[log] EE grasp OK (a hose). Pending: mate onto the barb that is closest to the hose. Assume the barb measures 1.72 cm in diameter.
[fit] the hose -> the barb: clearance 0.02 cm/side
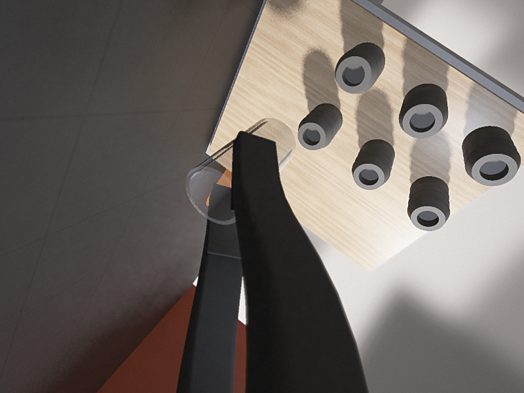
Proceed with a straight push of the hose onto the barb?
Not yet. Move the hose 9.9 mm to the right and 4.2 mm toward the bottom of the picture. Then push it straight on.

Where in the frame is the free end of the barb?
(311, 136)

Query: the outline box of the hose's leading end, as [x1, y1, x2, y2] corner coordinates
[250, 117, 296, 164]

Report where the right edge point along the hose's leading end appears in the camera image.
(296, 146)

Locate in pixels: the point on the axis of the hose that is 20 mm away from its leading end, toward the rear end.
(249, 163)

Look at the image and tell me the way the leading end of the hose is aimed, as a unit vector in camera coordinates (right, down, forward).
[0.44, -0.51, 0.74]

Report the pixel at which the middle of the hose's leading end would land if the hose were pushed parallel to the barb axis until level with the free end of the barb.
(291, 124)

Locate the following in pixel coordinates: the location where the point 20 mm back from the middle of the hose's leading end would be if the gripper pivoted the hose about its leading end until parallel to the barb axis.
(249, 162)

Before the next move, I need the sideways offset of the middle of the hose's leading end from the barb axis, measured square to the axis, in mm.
10.7 mm

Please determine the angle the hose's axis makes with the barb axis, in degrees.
0 degrees
